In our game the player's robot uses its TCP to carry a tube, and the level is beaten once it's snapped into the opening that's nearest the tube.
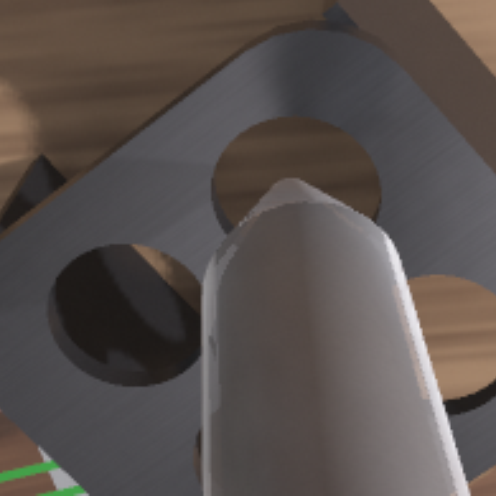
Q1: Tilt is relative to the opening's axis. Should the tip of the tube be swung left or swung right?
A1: It should be swung right.
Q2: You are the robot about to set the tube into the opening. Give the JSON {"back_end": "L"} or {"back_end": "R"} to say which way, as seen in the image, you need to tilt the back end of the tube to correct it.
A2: {"back_end": "L"}
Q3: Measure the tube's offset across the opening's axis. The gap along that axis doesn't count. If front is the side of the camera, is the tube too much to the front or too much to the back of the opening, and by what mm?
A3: Too much to the front, 5.3 mm.
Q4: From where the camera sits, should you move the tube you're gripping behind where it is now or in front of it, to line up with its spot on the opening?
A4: Behind
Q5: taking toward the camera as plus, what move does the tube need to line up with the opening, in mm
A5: -5.3 mm
